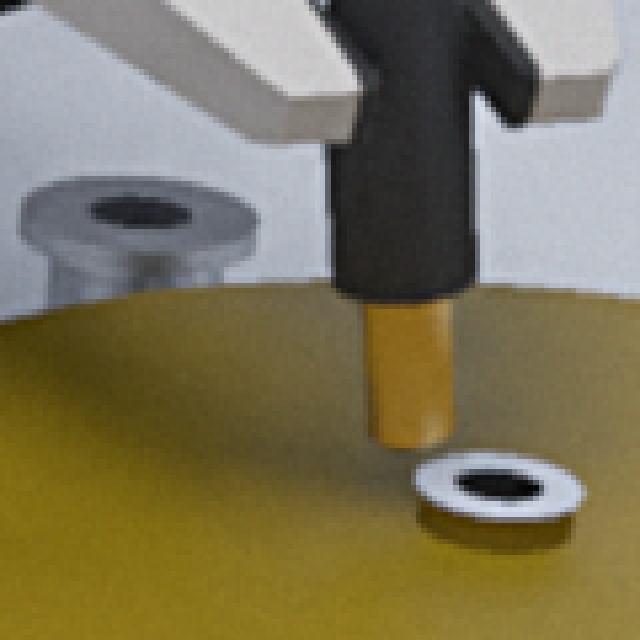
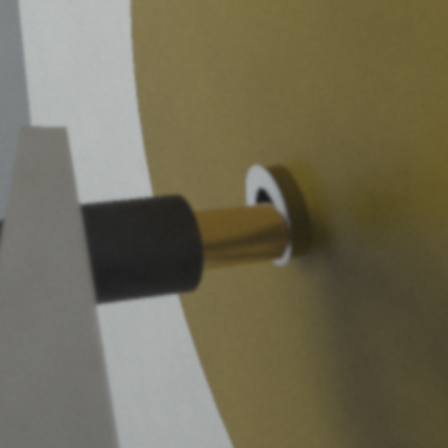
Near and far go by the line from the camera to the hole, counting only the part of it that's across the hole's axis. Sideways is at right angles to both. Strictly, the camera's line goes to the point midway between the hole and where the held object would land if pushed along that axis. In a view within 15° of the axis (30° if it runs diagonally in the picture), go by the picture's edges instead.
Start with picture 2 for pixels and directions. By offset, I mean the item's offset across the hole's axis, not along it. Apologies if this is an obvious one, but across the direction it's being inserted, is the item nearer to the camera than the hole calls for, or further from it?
nearer
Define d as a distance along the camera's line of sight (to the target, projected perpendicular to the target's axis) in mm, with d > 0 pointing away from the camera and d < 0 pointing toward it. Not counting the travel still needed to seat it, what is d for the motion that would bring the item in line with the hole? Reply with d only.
6
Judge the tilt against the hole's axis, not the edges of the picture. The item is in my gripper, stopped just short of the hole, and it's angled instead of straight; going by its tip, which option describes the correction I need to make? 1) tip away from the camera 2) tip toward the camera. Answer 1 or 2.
2
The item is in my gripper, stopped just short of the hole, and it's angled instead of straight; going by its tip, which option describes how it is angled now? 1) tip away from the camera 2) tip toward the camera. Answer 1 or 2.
1
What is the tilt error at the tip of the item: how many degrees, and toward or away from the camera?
7° away from the camera
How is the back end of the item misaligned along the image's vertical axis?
Tilted up
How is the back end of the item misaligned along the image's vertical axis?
Tilted up
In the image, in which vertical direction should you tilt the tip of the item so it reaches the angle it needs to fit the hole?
Up
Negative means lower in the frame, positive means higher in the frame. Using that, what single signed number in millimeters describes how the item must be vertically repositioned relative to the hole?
+2 mm
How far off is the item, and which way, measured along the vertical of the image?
2 mm toward the bottom
